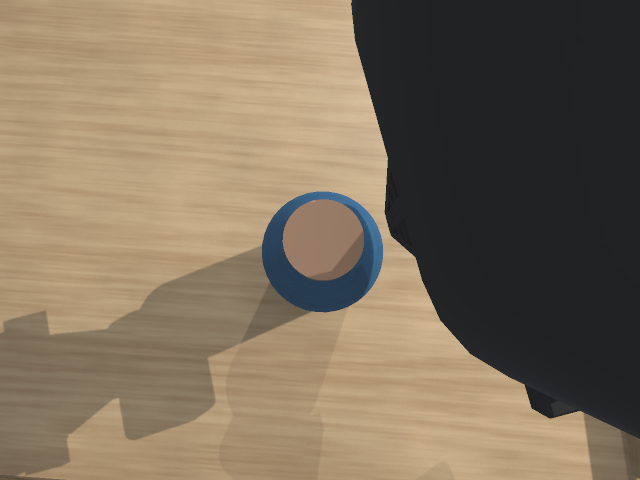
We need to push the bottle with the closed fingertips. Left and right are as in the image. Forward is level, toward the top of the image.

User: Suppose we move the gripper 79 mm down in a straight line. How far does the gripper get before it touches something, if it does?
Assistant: About 31 mm
